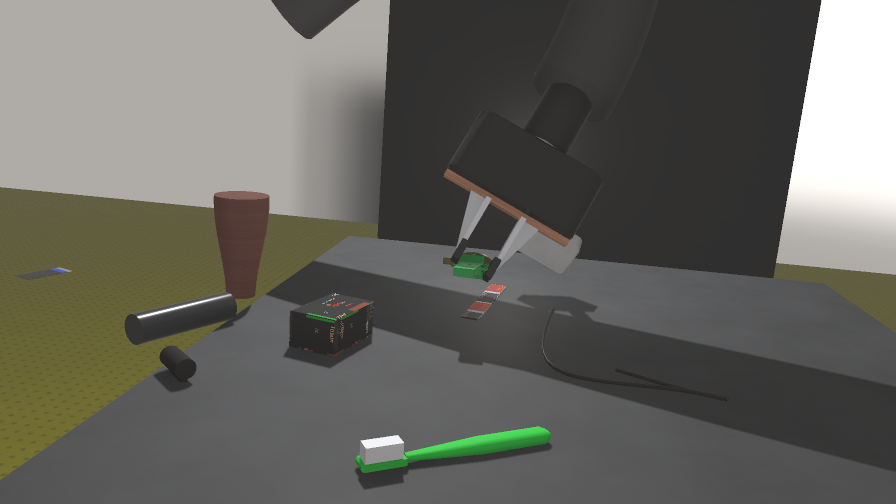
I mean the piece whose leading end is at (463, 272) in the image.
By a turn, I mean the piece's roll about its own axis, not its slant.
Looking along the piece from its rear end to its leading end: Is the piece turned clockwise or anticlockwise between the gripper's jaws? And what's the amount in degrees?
clockwise, 25°
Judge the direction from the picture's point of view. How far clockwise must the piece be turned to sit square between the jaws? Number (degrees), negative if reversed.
25
